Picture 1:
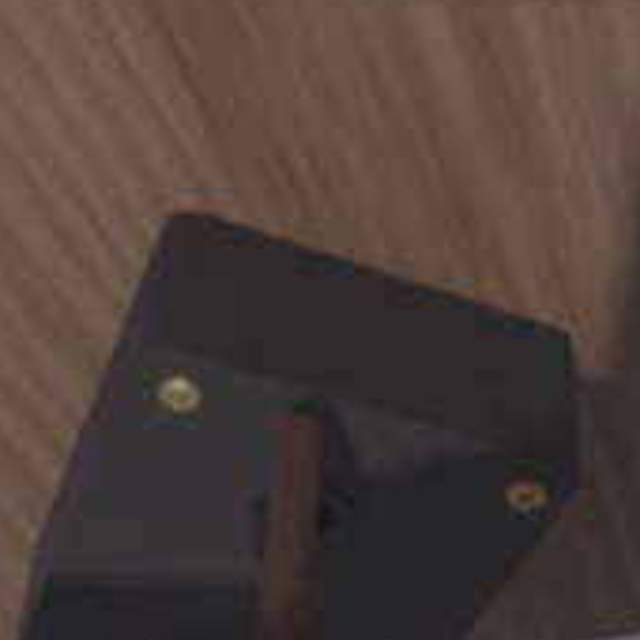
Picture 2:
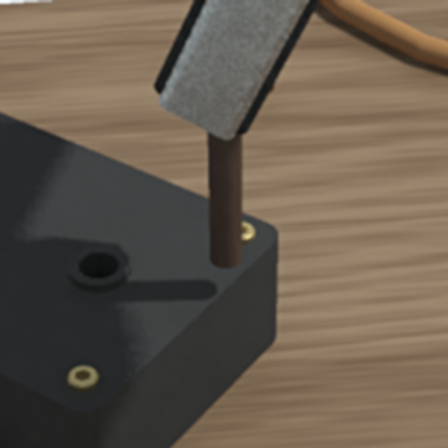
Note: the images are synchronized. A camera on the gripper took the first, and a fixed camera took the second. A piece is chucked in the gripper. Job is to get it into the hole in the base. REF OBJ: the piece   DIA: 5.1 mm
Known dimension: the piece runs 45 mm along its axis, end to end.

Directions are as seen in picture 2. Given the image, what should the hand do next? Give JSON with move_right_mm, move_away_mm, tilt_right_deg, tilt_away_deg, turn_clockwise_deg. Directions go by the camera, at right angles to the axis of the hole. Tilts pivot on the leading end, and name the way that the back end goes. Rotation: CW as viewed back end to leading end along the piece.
{"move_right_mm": -20.1, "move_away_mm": 5.7, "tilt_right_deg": 0, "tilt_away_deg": 0, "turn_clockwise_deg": 0}
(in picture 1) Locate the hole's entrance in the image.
[312, 518]
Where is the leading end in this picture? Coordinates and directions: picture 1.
[301, 431]
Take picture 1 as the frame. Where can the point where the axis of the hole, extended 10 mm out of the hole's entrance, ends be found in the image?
[306, 587]
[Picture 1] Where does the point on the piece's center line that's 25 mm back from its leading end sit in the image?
[283, 622]
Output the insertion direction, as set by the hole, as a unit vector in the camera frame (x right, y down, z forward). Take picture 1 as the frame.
[0.03, -0.77, 0.64]
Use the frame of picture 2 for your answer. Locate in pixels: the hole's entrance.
[98, 264]
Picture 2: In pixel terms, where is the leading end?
[226, 258]
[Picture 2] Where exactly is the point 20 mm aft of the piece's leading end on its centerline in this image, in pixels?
[225, 151]
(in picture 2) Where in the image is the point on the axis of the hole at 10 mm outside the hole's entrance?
[94, 214]
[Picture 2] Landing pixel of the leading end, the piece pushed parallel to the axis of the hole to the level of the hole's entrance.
[226, 282]
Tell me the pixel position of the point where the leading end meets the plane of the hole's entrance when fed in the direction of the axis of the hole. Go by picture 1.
[304, 398]
